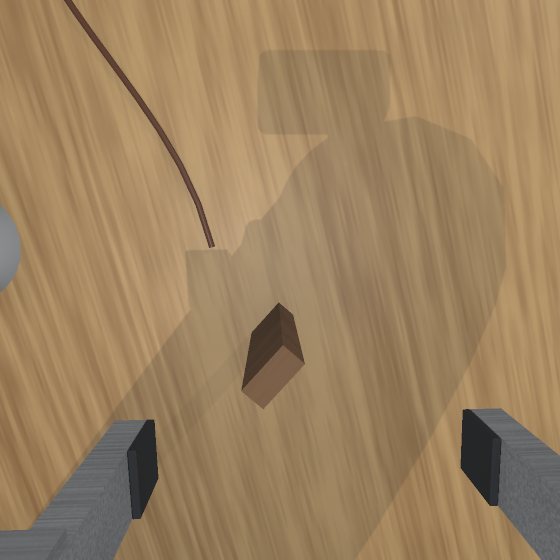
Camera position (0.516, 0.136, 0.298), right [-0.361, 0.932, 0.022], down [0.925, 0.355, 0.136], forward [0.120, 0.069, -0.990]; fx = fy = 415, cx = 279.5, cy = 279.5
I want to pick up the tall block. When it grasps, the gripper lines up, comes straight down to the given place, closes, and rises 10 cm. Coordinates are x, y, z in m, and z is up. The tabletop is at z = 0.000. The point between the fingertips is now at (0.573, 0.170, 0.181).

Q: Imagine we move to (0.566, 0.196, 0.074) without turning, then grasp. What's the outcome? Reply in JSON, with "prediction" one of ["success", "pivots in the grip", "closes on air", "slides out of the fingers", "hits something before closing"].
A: {"prediction": "hits something before closing"}

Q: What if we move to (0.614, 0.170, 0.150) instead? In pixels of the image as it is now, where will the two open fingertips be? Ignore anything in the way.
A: (142, 498) and (380, 489)

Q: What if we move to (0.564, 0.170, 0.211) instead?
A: (134, 484) and (535, 470)
